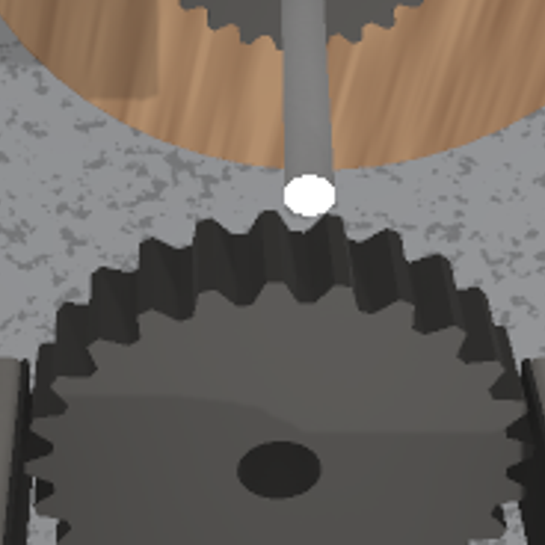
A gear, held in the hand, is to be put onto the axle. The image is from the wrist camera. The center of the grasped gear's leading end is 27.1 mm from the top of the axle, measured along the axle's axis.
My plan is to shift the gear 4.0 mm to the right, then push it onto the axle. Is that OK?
Not yet. Swing the gear's back end 3° to the left, pivoting on its leading end. Then make that move, and slide it straight on.

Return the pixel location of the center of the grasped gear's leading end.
[273, 394]

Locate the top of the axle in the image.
[310, 195]

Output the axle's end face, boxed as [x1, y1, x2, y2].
[284, 176, 335, 214]

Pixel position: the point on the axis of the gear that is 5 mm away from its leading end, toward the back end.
[276, 439]

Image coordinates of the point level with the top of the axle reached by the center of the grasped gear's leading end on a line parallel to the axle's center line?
[272, 192]
